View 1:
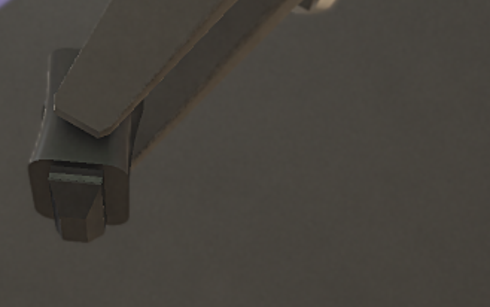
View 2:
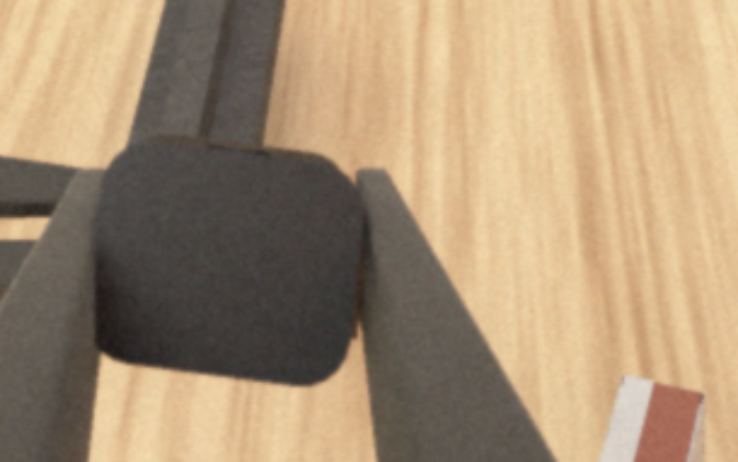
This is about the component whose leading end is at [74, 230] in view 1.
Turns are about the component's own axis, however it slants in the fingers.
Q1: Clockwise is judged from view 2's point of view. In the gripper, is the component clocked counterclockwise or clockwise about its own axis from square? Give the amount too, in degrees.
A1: 7° clockwise
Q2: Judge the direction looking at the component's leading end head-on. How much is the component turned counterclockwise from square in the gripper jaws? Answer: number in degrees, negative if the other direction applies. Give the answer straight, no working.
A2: 7
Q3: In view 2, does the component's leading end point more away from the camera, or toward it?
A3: away
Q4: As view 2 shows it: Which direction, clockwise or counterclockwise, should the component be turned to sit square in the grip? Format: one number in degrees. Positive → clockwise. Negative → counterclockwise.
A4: -7
